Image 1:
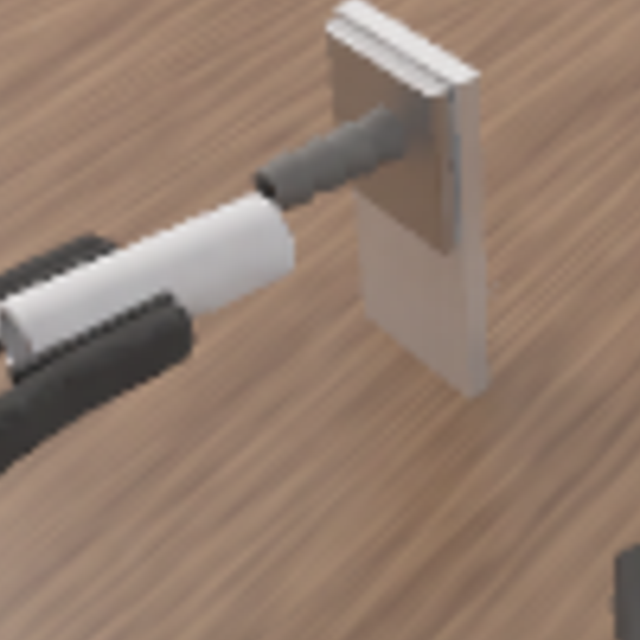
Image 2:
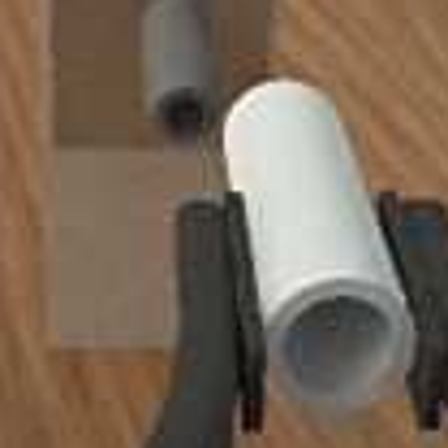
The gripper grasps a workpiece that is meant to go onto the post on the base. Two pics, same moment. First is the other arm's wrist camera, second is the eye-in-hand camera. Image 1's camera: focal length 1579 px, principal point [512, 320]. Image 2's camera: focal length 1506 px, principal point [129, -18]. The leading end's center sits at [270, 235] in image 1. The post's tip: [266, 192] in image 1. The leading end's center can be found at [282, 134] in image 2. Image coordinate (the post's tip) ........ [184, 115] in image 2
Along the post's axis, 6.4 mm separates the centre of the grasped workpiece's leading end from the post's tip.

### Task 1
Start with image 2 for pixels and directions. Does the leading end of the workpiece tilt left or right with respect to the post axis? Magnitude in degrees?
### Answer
1.2 deg left

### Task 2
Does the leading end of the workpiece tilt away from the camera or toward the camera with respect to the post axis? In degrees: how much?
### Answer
3.4 deg away

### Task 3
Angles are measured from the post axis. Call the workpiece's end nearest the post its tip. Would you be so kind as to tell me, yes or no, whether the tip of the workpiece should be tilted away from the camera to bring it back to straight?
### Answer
No

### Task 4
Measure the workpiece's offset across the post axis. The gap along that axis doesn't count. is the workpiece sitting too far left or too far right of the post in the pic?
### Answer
too far right

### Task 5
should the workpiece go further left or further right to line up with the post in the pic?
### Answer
further left

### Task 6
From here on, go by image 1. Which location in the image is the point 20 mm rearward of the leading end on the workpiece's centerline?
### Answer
[155, 285]

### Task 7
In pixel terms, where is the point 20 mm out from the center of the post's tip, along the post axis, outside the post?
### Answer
[156, 244]

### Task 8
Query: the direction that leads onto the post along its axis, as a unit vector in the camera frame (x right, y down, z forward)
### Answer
[0.75, -0.44, 0.49]

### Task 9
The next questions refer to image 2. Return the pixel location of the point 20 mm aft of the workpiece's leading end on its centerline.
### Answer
[305, 222]

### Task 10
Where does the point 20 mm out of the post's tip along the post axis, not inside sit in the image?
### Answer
[193, 207]

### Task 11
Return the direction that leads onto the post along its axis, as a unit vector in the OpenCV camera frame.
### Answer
[-0.01, -0.39, 0.92]

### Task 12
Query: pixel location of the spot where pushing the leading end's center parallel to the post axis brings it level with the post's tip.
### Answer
[276, 107]

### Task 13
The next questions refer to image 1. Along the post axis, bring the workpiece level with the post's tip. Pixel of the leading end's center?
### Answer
[305, 217]
